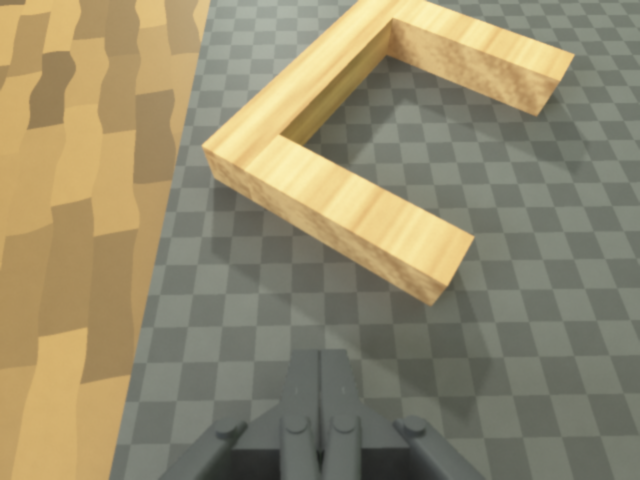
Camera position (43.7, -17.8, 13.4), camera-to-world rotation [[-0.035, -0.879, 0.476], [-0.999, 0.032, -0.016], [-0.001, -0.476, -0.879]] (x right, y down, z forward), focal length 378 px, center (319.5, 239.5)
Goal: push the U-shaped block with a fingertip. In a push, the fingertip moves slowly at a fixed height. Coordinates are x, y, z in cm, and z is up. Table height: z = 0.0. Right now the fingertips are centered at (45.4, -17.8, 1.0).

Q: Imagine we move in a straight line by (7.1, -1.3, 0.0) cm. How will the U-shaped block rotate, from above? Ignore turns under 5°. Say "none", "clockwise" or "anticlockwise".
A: none
